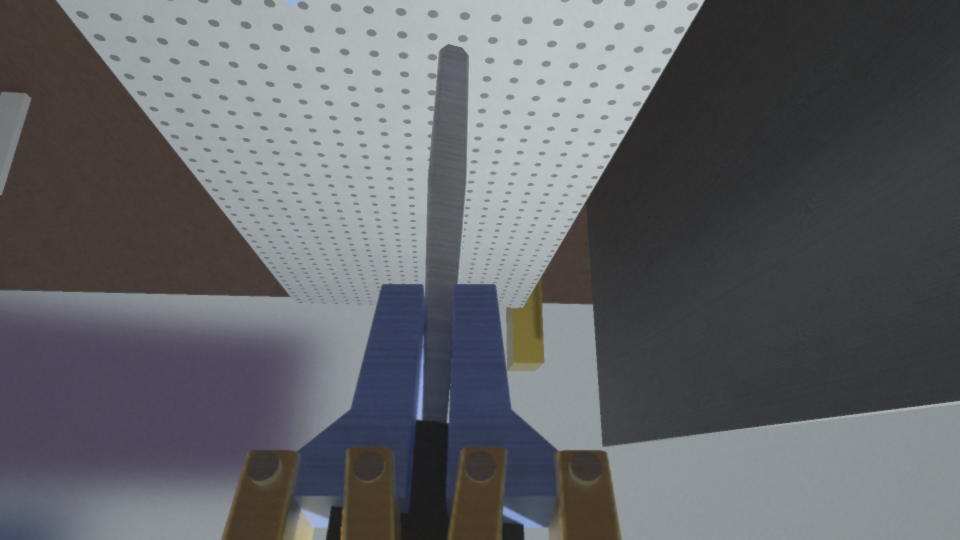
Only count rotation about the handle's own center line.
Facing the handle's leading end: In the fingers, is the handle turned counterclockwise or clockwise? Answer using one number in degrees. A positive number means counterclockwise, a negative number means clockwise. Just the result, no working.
16
